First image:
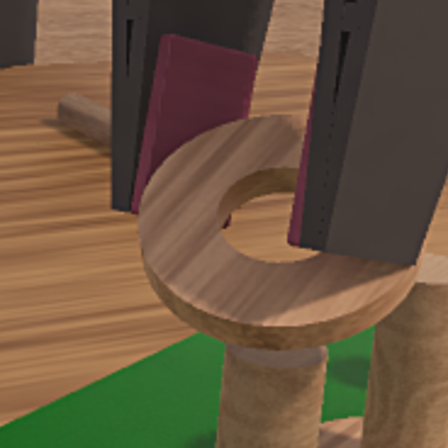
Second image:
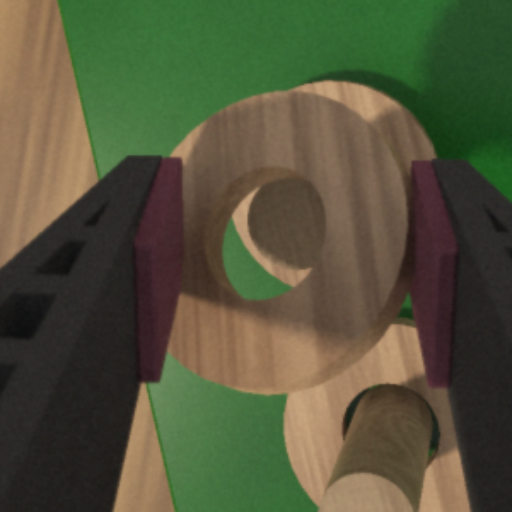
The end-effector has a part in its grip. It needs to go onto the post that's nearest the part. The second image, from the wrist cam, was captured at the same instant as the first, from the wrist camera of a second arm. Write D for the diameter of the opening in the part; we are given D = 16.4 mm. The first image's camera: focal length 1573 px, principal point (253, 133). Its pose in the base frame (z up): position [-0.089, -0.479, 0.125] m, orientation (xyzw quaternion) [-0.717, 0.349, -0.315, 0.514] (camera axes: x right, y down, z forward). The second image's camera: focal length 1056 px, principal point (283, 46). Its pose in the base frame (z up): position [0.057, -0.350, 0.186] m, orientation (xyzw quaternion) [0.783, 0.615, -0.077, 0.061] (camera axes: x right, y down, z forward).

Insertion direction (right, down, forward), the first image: [-0.09, 0.96, 0.27]

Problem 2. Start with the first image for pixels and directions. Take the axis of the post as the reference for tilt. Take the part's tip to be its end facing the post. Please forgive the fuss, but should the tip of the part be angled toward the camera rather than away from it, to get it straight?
Yes

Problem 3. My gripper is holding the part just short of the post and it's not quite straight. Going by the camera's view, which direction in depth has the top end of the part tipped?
Toward the camera
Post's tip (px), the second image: (294, 221)
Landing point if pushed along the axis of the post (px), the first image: (272, 343)

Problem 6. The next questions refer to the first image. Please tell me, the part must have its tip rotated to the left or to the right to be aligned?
To the left.

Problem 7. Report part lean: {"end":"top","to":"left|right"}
{"end":"top","to":"left"}
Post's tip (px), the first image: (276, 346)
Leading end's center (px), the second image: (280, 241)

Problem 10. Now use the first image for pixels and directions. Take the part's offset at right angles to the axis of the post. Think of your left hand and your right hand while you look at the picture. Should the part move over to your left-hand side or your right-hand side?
It should move over to the right-hand side.

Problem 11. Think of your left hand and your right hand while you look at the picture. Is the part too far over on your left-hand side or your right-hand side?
It's too far over on the left-hand side.

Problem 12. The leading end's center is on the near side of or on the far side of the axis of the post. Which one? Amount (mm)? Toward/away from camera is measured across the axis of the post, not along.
Far side, 0.8 mm

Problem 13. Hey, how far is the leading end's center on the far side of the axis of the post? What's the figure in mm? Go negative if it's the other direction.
+0.8
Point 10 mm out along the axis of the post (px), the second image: (280, 234)
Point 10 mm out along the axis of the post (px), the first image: (284, 274)
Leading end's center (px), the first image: (283, 239)
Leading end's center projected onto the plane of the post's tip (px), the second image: (301, 222)
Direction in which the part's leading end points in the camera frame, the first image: [0.04, 0.72, 0.69]
